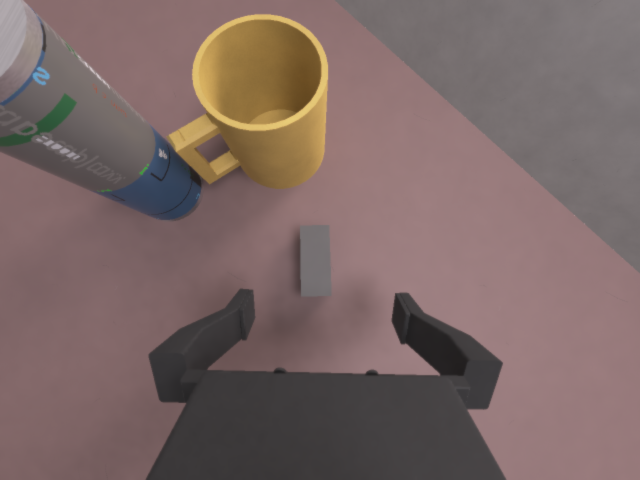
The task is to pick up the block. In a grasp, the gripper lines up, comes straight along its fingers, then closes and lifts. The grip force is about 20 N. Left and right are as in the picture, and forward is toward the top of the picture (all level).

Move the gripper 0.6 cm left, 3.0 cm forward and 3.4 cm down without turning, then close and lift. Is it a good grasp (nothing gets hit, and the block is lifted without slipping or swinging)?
Yes.

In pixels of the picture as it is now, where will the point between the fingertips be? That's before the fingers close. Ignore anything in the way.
[315, 261]

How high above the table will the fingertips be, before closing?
1.2 cm

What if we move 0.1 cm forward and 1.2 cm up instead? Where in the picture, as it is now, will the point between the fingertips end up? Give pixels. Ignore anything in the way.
[324, 305]

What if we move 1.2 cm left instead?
[304, 305]

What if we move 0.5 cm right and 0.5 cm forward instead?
[332, 296]

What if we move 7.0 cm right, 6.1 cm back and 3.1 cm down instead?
[427, 396]

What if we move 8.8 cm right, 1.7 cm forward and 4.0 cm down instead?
[437, 278]

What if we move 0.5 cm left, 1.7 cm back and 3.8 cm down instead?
[316, 325]
